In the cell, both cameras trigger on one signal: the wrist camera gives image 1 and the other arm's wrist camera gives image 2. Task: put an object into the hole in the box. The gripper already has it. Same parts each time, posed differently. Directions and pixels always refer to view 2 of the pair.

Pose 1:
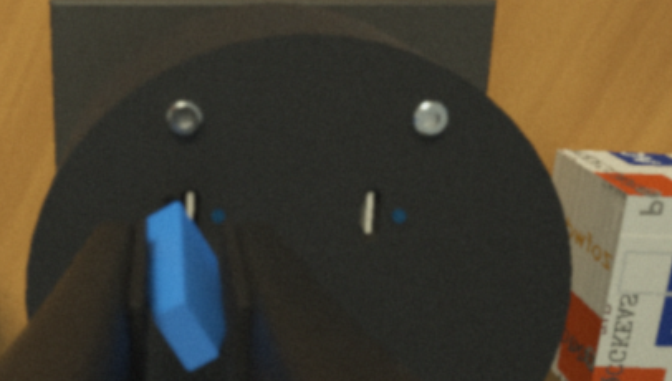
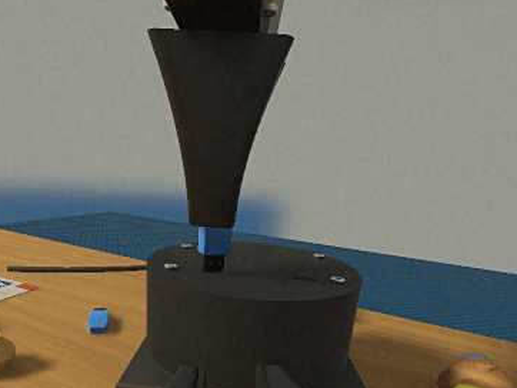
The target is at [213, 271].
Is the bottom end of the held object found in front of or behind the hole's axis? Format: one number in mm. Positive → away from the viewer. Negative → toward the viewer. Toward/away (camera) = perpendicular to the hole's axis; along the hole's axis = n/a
-1.4

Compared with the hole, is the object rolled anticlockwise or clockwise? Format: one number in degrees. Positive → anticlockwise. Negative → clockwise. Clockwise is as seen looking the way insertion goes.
31

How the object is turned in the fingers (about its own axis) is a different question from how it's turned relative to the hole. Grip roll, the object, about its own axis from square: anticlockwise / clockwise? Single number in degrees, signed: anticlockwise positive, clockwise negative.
31

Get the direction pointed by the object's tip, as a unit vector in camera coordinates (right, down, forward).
[-0.06, 0.95, 0.30]

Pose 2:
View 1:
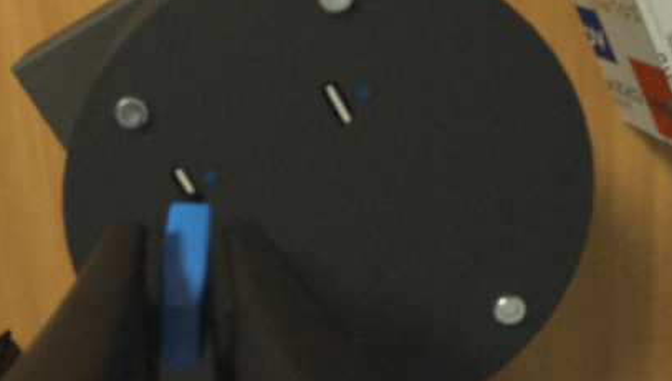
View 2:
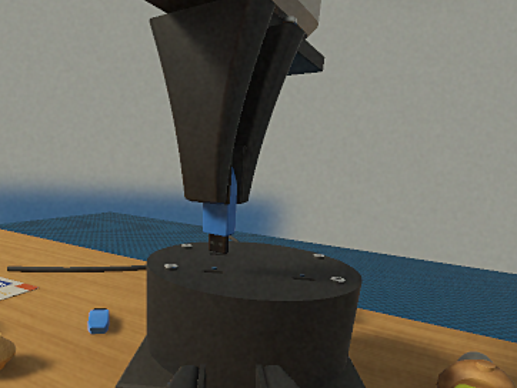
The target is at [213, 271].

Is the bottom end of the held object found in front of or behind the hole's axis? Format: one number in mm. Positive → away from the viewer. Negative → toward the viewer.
0.1

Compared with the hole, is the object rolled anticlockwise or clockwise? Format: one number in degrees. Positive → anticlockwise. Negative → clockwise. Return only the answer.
-31

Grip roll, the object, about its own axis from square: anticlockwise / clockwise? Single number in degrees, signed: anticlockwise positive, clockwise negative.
0

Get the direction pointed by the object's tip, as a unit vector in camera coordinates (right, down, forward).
[-0.03, 0.94, 0.35]

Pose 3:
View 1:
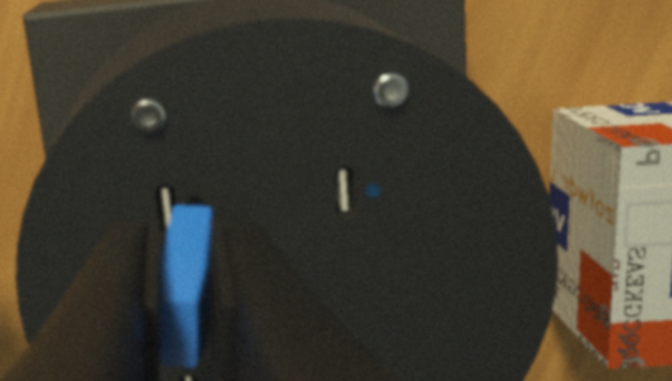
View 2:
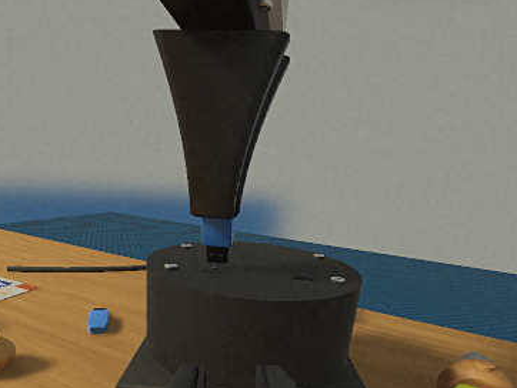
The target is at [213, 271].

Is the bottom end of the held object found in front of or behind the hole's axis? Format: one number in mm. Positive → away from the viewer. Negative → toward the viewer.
4.3

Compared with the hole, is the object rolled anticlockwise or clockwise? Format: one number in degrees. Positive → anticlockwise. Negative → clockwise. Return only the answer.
-7

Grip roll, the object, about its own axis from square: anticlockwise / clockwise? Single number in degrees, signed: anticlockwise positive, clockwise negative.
0

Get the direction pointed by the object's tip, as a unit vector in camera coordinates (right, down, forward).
[-0.03, 0.93, 0.38]

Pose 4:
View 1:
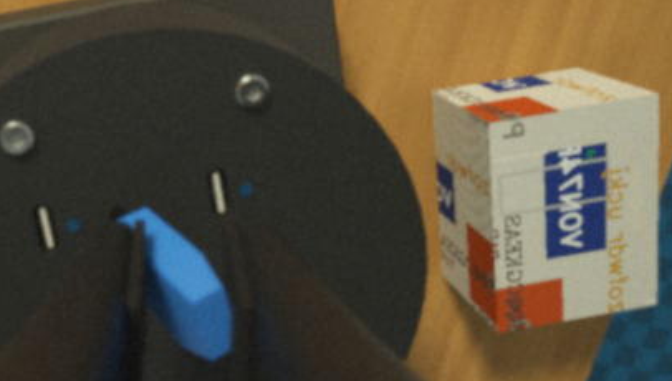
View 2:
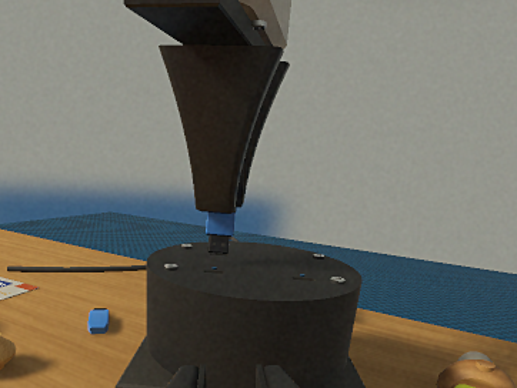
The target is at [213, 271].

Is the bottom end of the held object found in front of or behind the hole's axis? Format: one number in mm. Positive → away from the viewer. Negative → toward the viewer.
11.8

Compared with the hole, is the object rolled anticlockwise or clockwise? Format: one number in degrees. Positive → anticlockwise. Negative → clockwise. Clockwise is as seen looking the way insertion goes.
5

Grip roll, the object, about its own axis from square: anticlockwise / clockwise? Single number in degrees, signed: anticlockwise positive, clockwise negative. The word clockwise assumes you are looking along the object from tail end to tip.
16

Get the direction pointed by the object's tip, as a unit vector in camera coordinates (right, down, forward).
[-0.09, 1.00, -0.04]

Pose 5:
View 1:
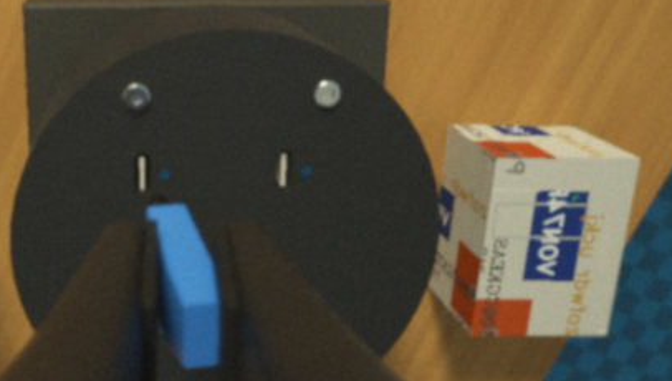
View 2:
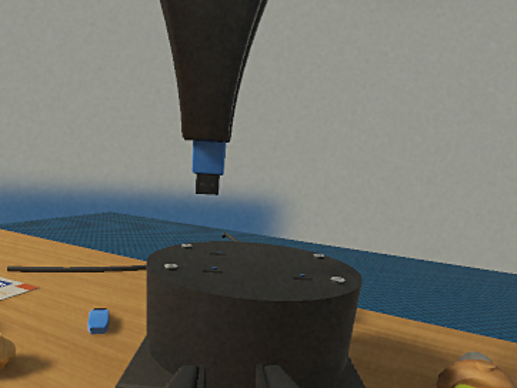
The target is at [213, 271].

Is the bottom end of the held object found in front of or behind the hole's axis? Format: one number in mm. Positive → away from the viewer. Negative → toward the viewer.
2.0

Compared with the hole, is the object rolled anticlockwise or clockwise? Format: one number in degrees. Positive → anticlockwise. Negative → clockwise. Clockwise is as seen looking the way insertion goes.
0

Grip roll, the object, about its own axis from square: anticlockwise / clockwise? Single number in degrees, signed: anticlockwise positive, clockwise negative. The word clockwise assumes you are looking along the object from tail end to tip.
0

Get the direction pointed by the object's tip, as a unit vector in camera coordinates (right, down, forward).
[-0.07, 0.98, 0.20]
